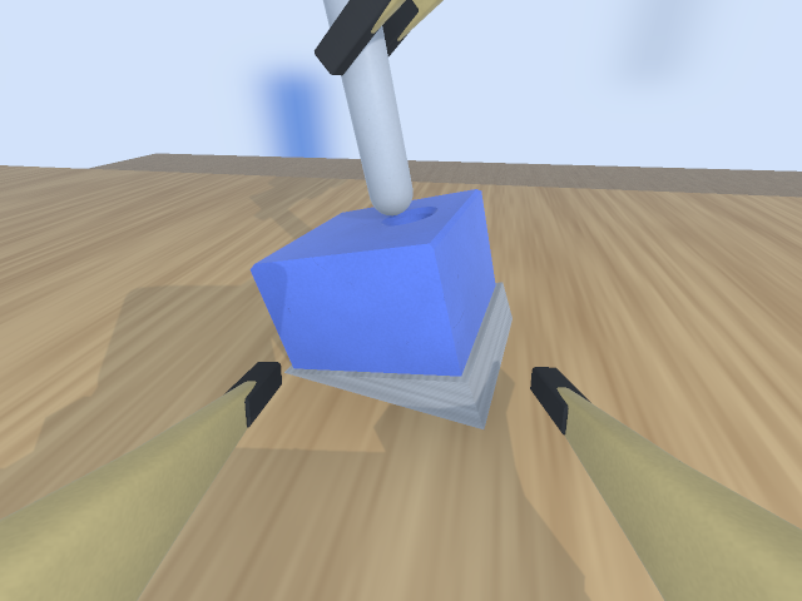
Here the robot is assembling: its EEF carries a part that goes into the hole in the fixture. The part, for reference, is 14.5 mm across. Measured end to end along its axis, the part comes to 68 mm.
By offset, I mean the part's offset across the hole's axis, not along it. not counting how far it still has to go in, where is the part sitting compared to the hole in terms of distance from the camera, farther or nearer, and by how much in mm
farther, 6.0 mm
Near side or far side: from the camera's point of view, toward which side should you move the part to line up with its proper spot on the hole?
Near side
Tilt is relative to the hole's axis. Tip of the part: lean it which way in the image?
Right
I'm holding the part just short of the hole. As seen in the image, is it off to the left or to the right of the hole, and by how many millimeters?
To the left, 4.3 mm
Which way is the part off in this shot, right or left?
It's off to the left.
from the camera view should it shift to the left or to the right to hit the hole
to the right
